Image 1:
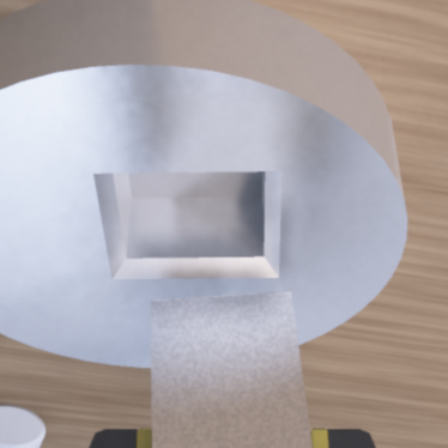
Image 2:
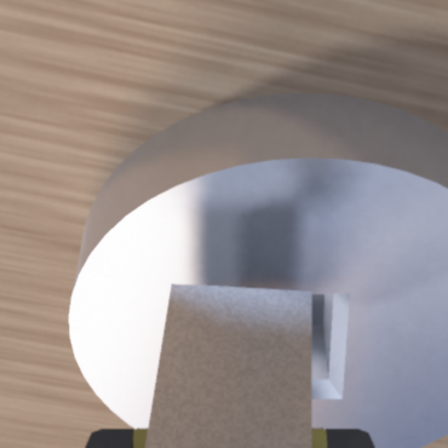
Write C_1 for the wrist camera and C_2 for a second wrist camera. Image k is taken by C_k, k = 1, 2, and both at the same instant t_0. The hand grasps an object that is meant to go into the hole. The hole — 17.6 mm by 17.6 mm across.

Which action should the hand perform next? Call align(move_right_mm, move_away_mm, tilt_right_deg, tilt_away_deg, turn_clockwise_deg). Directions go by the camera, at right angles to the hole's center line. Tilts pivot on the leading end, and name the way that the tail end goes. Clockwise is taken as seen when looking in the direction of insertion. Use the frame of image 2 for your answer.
align(3.2, 11.8, 4, 0, -1)
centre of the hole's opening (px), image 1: (191, 228)
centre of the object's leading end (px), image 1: (221, 331)
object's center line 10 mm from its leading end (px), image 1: (227, 410)
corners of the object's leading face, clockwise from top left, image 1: (150, 298), (291, 289), (285, 361), (157, 369)
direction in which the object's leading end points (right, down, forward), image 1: [-0.07, -0.66, 0.74]
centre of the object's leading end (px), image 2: (240, 332)
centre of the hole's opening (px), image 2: (266, 349)
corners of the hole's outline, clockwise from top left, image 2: (198, 305), (334, 303), (329, 390), (202, 391)
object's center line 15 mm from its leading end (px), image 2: (232, 444)
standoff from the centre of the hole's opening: 7 mm
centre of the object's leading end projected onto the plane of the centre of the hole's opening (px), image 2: (240, 289)
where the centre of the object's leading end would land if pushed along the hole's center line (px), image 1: (221, 282)
